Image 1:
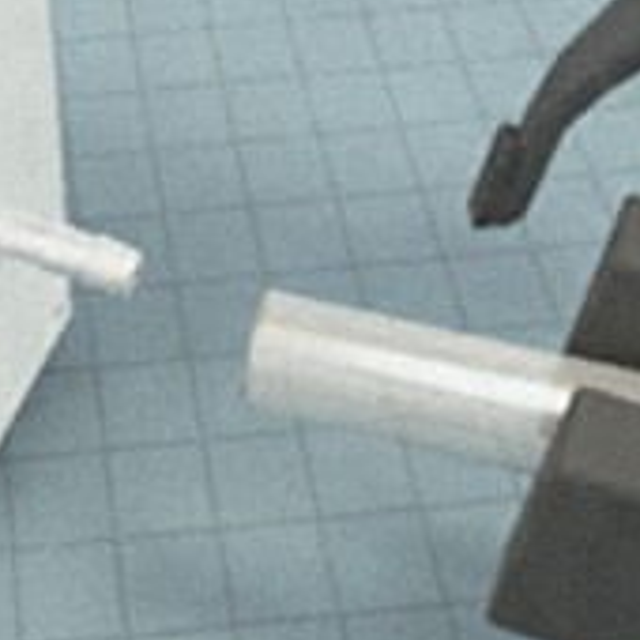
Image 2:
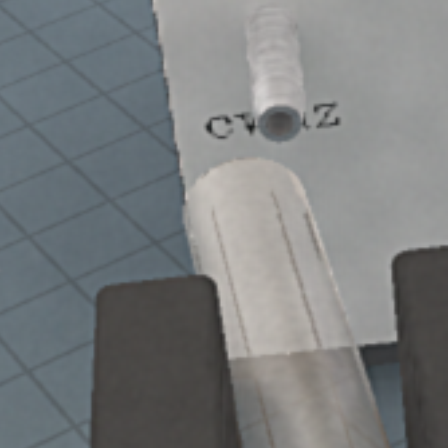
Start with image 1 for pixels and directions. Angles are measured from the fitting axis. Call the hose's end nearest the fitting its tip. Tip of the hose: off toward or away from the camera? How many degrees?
Toward, 4°

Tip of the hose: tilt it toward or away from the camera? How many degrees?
Away, 4°

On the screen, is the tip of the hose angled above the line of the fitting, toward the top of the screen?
No

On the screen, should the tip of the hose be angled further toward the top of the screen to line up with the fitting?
Yes

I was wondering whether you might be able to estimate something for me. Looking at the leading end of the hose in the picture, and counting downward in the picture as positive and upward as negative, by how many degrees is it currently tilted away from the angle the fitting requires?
+6°

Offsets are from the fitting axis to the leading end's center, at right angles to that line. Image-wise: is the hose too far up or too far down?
Too far down

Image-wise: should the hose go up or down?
Up

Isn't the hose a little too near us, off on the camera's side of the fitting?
Yes
